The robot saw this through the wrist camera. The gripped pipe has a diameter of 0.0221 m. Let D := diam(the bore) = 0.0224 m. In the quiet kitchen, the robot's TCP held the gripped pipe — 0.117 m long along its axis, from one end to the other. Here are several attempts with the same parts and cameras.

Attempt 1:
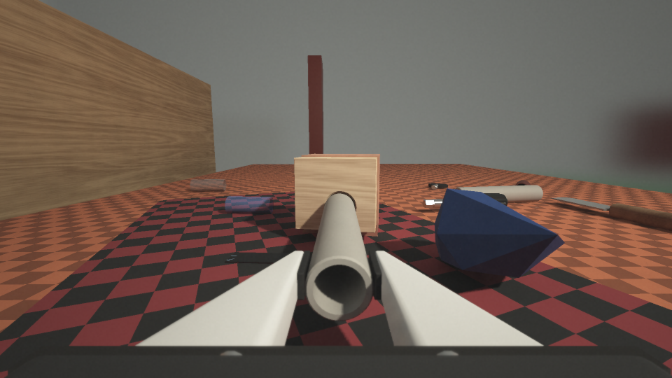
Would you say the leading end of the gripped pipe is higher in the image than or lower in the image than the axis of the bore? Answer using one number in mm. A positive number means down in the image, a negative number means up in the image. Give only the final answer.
-0.1

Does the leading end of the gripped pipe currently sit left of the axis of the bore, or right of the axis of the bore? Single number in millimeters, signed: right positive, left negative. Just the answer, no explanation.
0.0

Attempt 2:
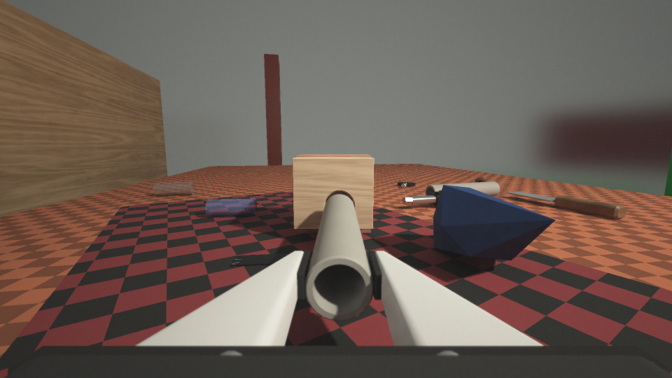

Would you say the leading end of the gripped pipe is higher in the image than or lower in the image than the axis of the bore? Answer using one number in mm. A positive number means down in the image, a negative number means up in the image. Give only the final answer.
0.1

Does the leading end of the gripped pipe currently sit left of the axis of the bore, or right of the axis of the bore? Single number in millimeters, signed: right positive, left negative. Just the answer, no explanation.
0.0

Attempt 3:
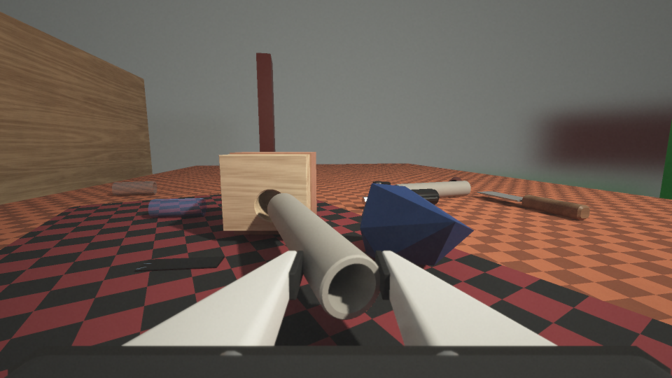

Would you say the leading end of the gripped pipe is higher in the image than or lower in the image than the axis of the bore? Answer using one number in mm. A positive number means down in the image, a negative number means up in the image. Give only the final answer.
0.8

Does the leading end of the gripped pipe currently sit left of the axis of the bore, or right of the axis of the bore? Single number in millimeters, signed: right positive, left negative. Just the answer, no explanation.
10.1

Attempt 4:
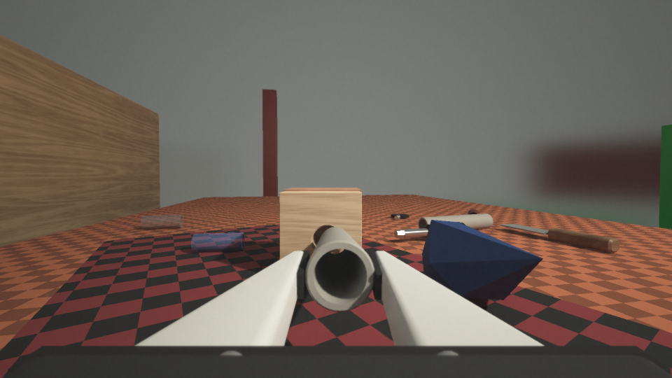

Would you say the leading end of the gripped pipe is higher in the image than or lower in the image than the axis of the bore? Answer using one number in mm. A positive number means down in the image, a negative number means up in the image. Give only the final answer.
-0.5

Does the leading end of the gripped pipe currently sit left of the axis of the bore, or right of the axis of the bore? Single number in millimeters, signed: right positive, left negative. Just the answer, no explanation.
6.2

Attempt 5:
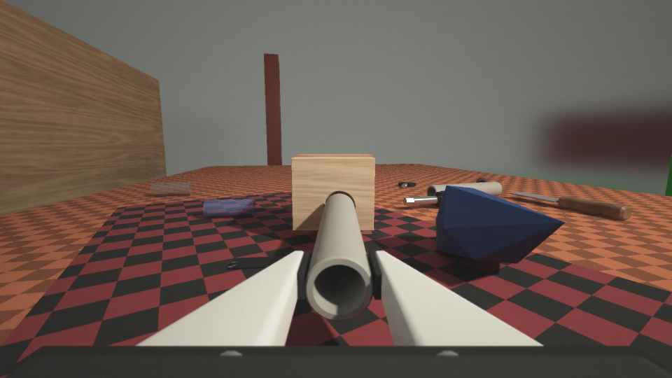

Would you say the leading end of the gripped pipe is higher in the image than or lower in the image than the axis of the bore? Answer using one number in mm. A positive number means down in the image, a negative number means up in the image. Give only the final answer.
0.0

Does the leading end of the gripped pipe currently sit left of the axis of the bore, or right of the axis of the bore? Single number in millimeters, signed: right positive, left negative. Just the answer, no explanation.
0.0

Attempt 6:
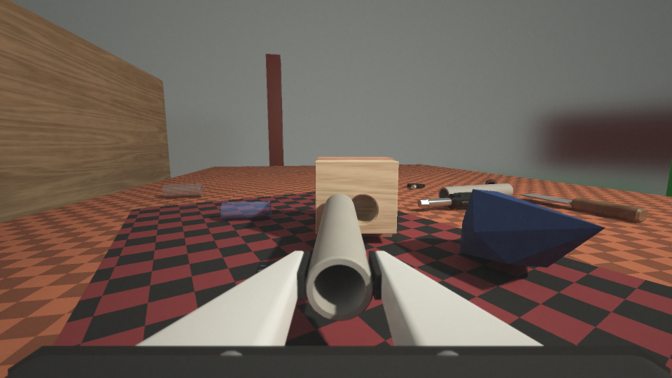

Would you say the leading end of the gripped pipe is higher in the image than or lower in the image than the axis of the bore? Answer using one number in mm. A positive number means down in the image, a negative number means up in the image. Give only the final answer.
-2.6

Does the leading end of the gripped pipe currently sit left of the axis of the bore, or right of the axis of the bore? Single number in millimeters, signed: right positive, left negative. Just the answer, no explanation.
-17.7

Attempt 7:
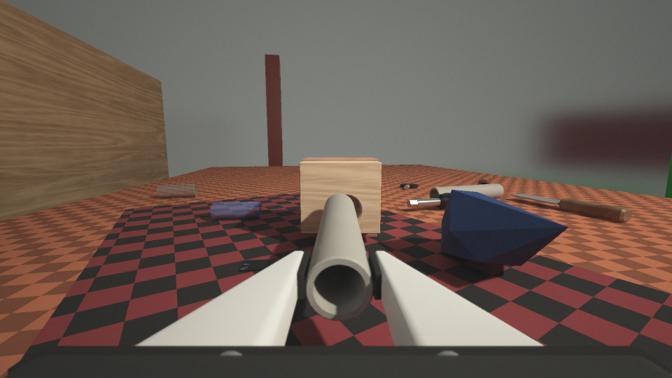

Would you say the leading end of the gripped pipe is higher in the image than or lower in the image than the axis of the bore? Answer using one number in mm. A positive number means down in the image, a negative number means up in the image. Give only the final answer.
-3.5

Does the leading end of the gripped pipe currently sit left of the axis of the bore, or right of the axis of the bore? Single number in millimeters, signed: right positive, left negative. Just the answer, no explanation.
-5.6

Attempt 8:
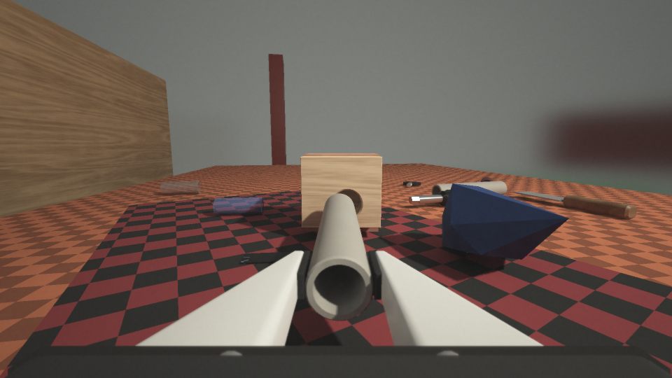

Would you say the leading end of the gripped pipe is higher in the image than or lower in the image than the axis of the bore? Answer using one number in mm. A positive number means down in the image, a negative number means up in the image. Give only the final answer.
0.7

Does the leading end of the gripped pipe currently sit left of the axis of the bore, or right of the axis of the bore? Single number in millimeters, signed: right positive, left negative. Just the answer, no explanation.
-6.0
